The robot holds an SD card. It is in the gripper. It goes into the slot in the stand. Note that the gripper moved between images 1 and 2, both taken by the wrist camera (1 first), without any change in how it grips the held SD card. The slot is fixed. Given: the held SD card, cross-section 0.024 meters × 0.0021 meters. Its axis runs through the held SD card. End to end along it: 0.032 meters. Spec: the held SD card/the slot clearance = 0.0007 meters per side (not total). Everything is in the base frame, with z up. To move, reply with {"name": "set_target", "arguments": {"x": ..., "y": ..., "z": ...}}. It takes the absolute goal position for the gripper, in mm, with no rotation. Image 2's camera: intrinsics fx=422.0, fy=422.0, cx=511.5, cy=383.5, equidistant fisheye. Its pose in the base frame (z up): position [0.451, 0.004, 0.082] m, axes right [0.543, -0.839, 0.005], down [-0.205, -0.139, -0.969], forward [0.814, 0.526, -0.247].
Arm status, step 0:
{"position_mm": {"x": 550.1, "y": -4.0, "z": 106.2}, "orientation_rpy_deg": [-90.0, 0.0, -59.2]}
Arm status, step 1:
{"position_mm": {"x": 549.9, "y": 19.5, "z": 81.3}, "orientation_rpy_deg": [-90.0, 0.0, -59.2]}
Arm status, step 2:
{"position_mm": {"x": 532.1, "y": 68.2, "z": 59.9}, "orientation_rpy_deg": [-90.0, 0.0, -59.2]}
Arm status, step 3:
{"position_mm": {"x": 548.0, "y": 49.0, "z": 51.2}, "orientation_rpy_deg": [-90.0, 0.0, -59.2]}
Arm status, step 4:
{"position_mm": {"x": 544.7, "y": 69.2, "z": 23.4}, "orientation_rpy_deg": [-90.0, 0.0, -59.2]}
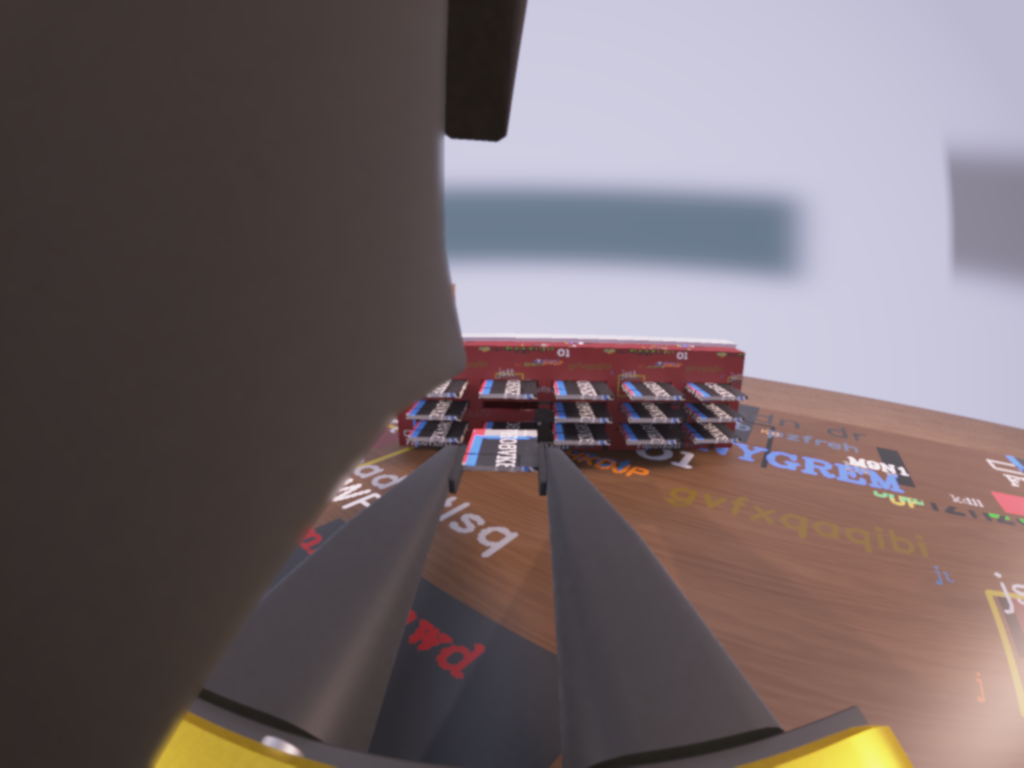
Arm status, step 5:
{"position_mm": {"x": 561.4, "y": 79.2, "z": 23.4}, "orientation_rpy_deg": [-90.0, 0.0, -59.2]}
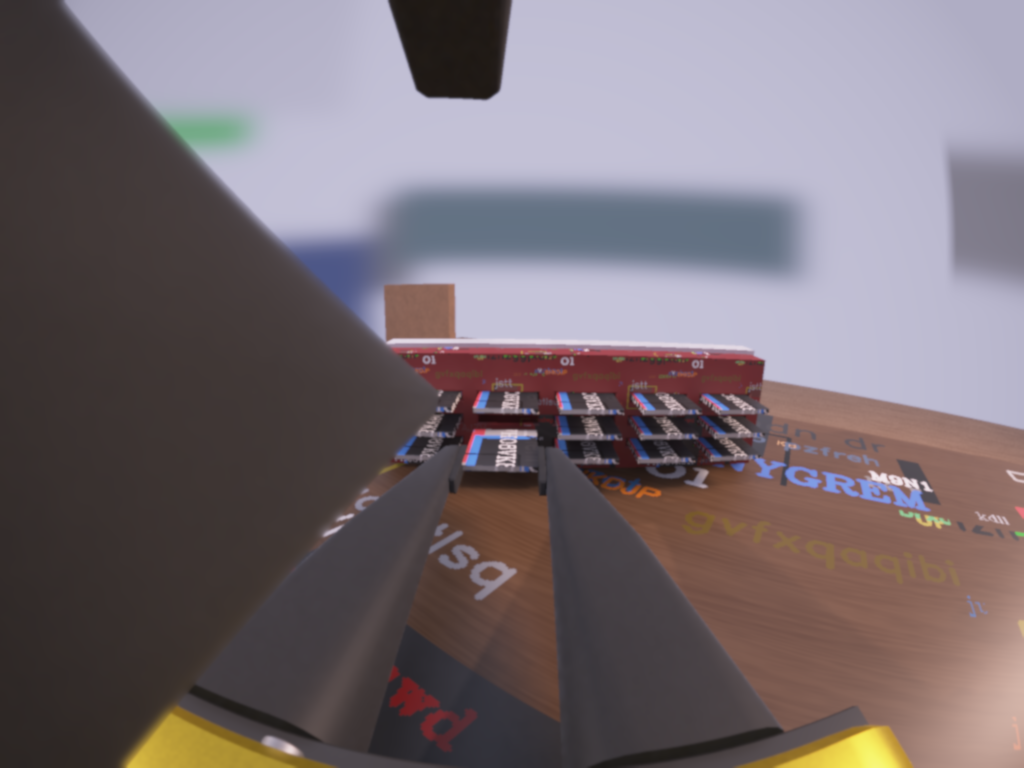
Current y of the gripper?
79.2 mm
